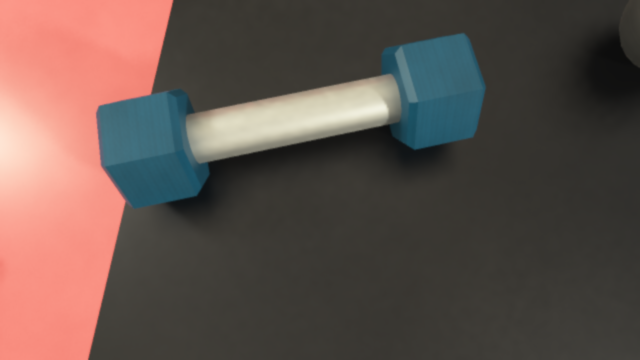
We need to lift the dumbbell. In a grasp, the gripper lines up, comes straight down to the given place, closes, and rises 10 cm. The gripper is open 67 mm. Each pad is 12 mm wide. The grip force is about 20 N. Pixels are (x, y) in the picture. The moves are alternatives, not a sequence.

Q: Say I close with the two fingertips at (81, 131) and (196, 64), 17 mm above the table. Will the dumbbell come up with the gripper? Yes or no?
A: No

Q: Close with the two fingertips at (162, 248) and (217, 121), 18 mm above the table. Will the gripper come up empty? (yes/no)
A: yes
